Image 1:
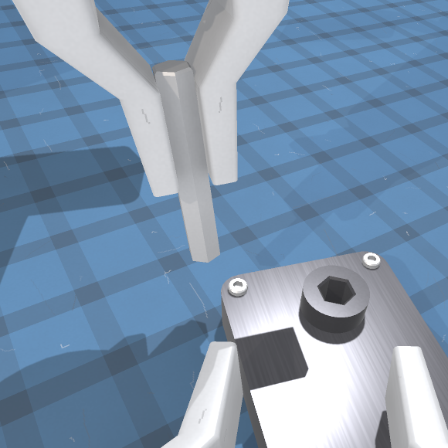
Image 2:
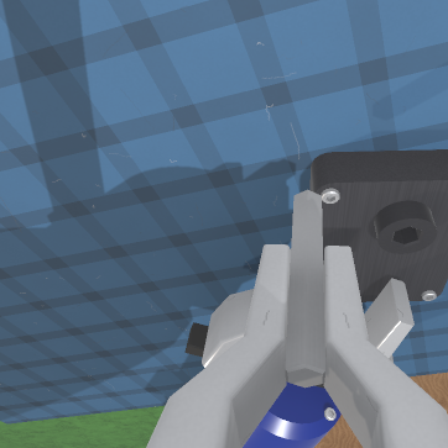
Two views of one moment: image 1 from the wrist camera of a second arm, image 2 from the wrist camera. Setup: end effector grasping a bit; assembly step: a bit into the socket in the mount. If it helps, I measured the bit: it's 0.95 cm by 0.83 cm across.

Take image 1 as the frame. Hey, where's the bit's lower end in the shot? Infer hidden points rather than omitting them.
(205, 254)
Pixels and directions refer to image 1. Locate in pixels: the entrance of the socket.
(336, 290)
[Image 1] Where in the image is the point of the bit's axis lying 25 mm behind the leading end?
(192, 182)
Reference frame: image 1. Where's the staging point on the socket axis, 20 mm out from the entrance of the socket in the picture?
(348, 241)
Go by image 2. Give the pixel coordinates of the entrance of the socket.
(407, 237)
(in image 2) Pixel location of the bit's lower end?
(307, 200)
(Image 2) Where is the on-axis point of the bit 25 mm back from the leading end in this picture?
(306, 265)
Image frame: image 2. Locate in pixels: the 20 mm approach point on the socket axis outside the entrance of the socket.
(420, 289)
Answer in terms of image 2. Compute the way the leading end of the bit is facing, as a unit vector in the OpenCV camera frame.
[0.06, -0.62, 0.78]
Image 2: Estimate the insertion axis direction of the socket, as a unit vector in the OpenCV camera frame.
[-0.01, -0.70, 0.71]
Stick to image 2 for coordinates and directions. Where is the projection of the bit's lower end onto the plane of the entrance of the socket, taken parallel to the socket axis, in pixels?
(307, 196)
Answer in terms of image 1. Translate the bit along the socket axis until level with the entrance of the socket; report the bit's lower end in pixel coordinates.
(205, 258)
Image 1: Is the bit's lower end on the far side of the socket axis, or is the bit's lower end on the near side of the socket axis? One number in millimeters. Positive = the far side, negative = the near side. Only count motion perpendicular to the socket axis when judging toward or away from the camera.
9
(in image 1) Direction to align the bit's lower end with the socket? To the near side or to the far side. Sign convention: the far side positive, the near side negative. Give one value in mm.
-9
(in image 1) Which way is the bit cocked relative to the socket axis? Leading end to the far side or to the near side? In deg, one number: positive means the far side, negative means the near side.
-4.6
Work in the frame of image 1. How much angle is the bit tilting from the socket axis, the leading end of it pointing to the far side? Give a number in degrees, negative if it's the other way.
-4.6
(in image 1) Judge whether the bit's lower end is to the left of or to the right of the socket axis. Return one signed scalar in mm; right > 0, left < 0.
-40
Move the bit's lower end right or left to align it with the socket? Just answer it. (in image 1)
right
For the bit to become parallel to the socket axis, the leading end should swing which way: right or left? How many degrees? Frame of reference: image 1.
5.8° left
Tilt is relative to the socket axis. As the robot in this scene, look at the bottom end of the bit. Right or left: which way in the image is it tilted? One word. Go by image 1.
right
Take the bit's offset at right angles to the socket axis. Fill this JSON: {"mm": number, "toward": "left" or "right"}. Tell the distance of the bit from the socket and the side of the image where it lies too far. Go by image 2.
{"mm": 29, "toward": "left"}
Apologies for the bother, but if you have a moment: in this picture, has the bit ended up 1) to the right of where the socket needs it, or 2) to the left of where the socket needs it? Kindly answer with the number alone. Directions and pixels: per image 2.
2
